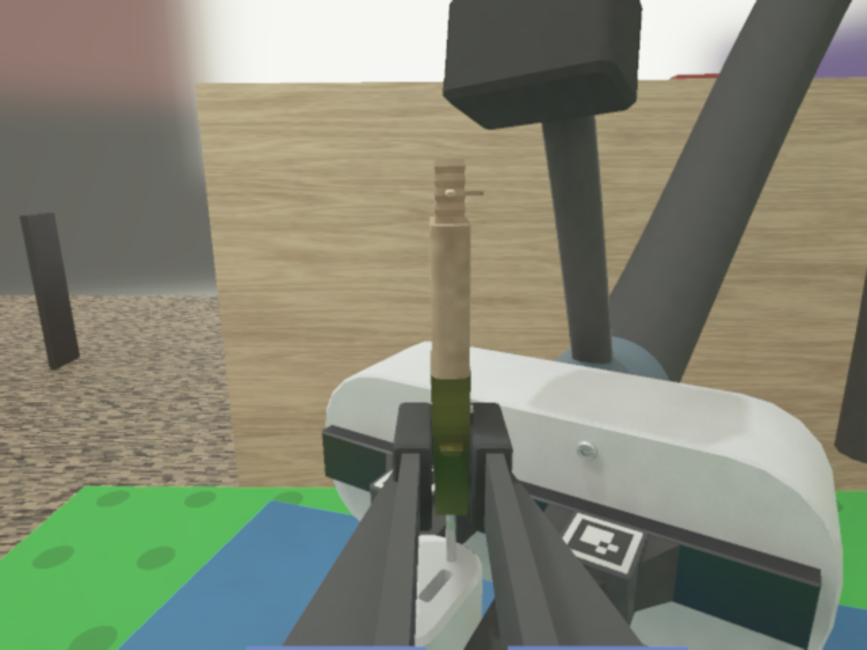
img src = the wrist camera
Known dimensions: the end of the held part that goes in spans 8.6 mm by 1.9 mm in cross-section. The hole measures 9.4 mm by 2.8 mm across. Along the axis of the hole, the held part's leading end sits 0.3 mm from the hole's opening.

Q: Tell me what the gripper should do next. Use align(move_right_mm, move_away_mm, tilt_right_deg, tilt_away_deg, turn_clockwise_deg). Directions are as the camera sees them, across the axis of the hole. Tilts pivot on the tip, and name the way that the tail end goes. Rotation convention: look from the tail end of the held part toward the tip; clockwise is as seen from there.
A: align(-2.9, -10.5, 1, 1, 32)

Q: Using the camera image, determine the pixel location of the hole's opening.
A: x=435, y=585

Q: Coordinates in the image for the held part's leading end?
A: x=450, y=548

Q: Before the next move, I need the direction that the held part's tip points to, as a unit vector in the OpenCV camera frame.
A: [0.01, 0.96, 0.28]

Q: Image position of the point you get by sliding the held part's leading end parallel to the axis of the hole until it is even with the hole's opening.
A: x=450, y=549

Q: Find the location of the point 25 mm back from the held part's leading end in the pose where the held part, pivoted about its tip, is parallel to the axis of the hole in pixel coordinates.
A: x=451, y=436
